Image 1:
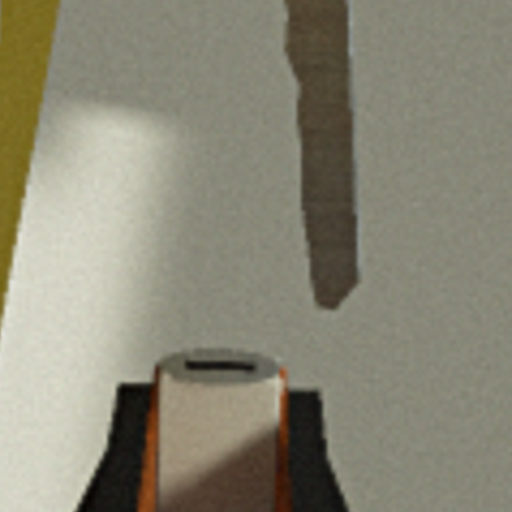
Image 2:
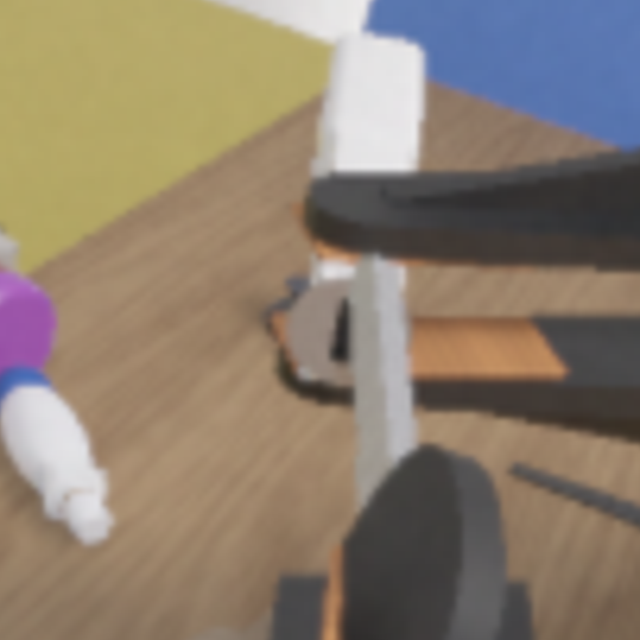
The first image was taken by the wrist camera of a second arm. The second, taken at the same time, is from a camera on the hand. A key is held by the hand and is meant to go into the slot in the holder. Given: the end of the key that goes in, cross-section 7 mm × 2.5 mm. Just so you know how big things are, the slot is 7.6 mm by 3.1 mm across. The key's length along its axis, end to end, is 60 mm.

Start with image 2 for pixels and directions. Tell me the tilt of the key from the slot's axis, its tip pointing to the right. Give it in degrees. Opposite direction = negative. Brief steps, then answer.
Tip at (367, 269)
30 mm back along its center line: (384, 480)
If it were straight, that would be at (354, 441)
The difference has a component of 33.1 px to the right
At about 12.11 px/mm, that's 33.1 / 12.11 = 2.7 mm
Its rear end leans asin(2.7 / 30) = 5° that way, so its tip points to the left
=> -5
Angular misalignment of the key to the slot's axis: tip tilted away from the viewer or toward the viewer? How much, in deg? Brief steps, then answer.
If it were straight, the key would be seen about 28° from end-on
It's seen about 35° from end-on
Its rear end leans 35 - 28 = 7° away from the viewer, so its tip points toward the viewer
=> Toward, 7°
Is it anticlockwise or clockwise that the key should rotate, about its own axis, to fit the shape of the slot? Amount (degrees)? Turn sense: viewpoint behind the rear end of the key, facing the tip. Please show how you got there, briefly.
Across its tip, its midline runs from (355, 265) to (379, 274)
Matched to the slot, that would run from (354, 268) to (380, 271)
So it's rolled about 16° clockwise
=> Anticlockwise, 16°
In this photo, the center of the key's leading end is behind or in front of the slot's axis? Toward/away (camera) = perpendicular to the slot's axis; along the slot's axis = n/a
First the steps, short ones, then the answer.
Image 2: tip at (367, 269), slot at (349, 332)
Image 1: tip at (329, 304), slot at (220, 366)
Let g be the gap along the axis, d the offset away from image 2's camera, and s the offset to the right in image 2
s ≈ 1.3 mm
In image 2 it looks -6.1 mm out along the axis: 0.5 g + 0.87 d - 0.01 s = -6.1
In image 1 it looks 7.0 mm out along the axis: 0.95 g - 0.03 d - 0.3 s = 7.0
Solving: g = 7.4 mm, d = -11.3 mm
=> In front
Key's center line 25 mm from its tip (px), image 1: (316, 65)
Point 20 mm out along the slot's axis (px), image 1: (227, 180)
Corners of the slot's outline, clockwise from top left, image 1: (185, 360), (255, 363), (255, 372), (184, 369)
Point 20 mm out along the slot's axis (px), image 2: (340, 438)
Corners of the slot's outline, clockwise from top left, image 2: (341, 297), (371, 303), (357, 366), (327, 361)
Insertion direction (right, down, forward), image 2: [0.03, -0.58, 0.81]
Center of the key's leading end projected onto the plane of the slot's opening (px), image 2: (369, 235)
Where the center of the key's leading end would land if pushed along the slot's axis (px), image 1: (324, 370)
